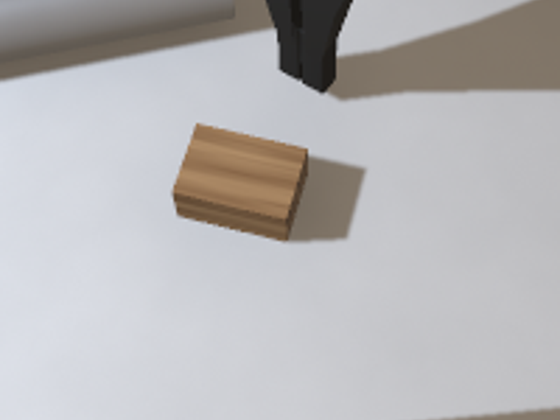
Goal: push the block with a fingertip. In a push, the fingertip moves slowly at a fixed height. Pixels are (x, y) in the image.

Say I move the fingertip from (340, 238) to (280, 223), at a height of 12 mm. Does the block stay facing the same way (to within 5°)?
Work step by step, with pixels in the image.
In the image, it goes mostly left.
The center of mass is at (241, 182).
The push's line passes below the center of mass.
Pushing left, below the center of mass, turns it clockwise.
Answer: No
